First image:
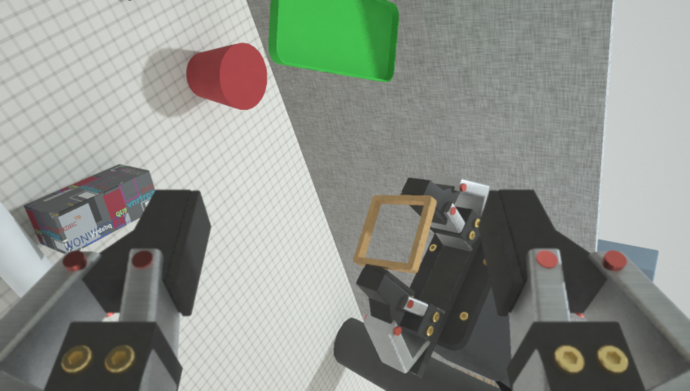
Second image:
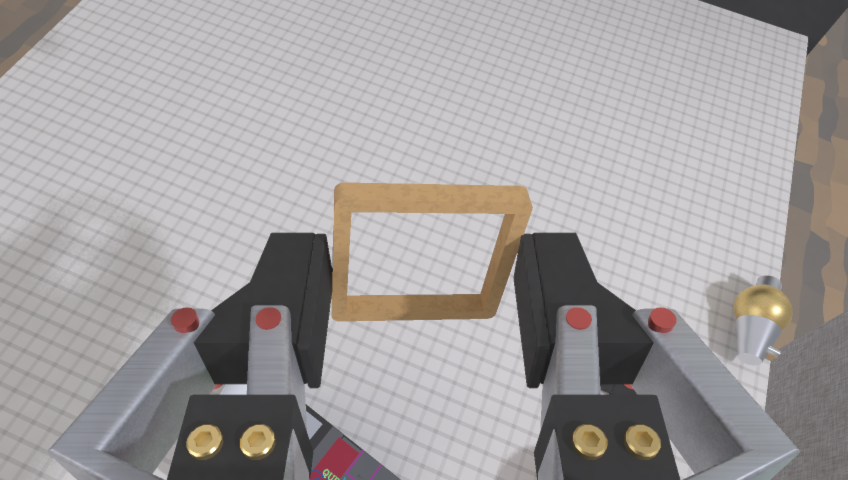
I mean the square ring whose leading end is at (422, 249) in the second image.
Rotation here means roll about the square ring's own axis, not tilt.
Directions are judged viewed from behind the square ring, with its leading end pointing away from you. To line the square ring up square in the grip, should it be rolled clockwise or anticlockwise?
anticlockwise
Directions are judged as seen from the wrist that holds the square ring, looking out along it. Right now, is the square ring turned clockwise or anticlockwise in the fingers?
clockwise
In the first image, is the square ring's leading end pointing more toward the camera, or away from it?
toward
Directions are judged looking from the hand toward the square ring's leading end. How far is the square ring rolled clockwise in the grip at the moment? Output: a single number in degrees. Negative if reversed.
7
